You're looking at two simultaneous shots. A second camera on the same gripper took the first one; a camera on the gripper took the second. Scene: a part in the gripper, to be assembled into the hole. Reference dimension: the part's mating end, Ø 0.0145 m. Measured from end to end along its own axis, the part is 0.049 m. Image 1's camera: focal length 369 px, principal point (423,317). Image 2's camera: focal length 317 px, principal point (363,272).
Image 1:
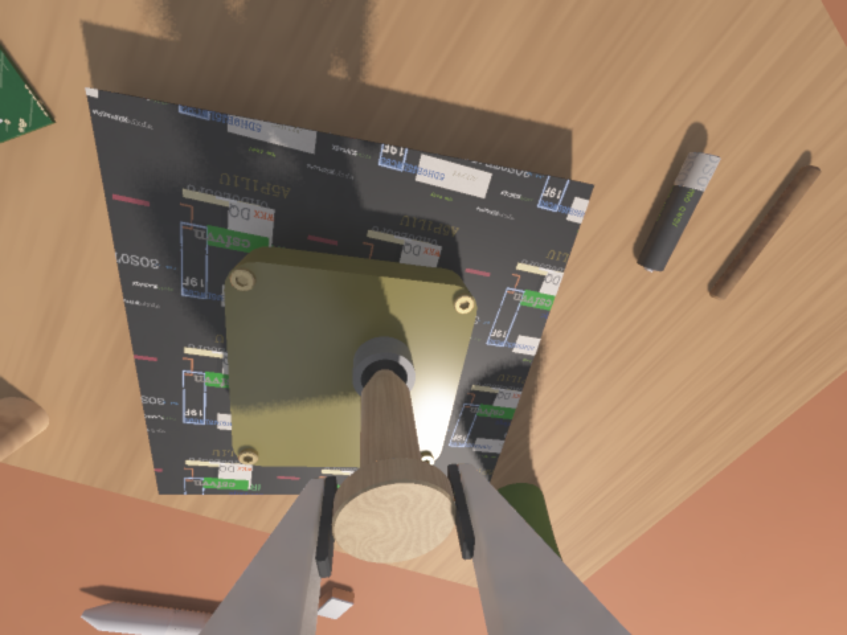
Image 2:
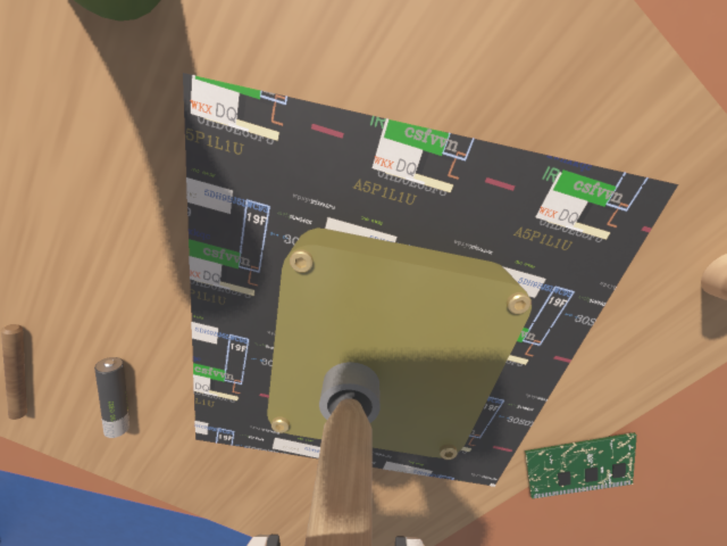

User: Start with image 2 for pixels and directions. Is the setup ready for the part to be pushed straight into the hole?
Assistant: Yes. It's lined up and straight, so slide it straight in.
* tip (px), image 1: (384,379)
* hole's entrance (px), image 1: (384,379)
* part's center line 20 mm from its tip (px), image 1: (387,423)
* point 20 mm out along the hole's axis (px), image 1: (387,423)
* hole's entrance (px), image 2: (349,406)
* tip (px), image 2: (349,407)
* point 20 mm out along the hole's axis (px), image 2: (344,467)
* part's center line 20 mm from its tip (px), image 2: (344,467)
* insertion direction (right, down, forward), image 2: [0.03, -0.42, 0.91]
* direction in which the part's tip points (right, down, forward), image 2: [0.03, -0.42, 0.91]
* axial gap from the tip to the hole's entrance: 0.2 mm
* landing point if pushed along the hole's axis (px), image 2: (349,406)
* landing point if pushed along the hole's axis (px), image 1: (384,379)
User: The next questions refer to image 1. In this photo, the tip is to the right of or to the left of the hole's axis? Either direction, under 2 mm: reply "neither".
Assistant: neither
